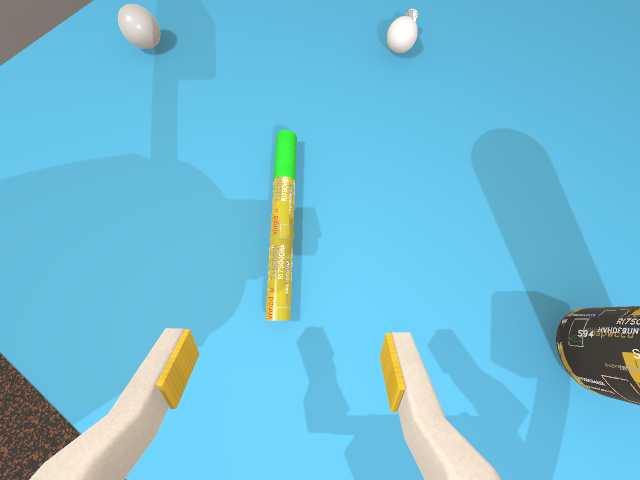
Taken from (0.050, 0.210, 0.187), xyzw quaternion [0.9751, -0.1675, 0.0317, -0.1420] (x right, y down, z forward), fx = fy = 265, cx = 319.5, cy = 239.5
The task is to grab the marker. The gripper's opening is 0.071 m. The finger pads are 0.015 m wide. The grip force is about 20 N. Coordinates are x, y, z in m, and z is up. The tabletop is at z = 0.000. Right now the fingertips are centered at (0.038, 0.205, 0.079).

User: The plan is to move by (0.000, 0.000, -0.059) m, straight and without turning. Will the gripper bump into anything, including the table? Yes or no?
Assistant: No

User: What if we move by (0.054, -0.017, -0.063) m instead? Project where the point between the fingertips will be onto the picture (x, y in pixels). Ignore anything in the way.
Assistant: (391, 331)

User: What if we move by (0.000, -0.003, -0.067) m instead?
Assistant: (301, 338)

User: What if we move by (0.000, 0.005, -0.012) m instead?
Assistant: (288, 328)
